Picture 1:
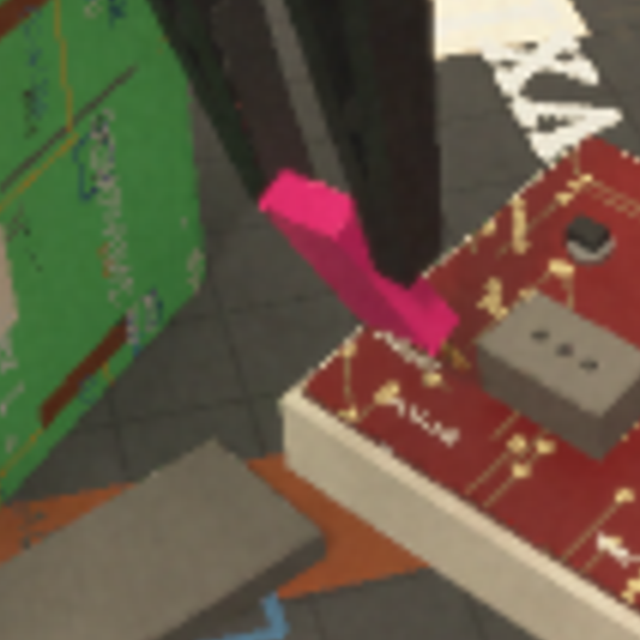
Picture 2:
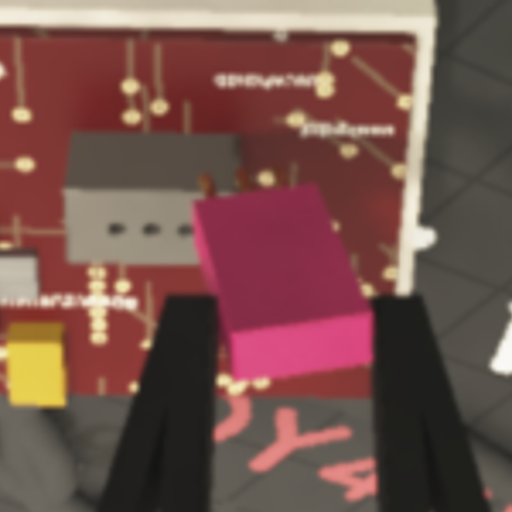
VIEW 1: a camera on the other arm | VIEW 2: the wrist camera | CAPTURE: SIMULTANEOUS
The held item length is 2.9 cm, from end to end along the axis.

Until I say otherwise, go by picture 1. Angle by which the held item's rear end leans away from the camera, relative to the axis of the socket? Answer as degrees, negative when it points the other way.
-5
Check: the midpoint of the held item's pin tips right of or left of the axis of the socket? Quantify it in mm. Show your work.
Leading end at (440, 356), socket at (564, 349)
Gap along the axis ≈ 2.3 mm
Pushed straight in, it lands at (442, 370)
Its miss has a component of 124.4 px left
Scale that way ≈ 9.12 px/mm
Offset = 124.4 / 9.12 = 13.6 mm
Answer: 13.6 mm left
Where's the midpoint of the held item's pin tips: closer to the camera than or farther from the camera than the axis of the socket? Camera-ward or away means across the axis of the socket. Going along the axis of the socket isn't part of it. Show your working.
Picture 1: leading end at (440, 356), socket at (564, 349)
Picture 2: leading end at (240, 174), socket at (151, 231)
Let g be the gap along the axis, d the offset away from picture 1's camera, and s the offset to the right in picture 1
s ≈ -13.6 mm
In picture 1 it looks 0.3 mm out along the axis: 0.66 g + 0.75 d + 0.04 s = 0.3
In picture 2 it looks 8.1 mm across the axis (right is positive): 0.76 d - 0.65 s = 8.1
Solving: g = 2.4 mm, d = -1.0 mm
Answer: Closer
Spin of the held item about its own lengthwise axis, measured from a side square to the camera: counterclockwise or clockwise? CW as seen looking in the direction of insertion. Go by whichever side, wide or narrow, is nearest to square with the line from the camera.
Counterclockwise
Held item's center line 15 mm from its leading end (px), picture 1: (375, 281)
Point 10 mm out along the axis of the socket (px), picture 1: (559, 287)
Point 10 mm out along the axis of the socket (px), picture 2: (145, 312)
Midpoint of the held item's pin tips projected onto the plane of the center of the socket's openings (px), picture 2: (241, 156)
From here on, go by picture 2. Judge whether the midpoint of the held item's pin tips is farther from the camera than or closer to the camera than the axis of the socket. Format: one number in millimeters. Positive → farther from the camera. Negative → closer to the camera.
-10.8
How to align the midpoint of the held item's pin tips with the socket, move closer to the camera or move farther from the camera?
Farther
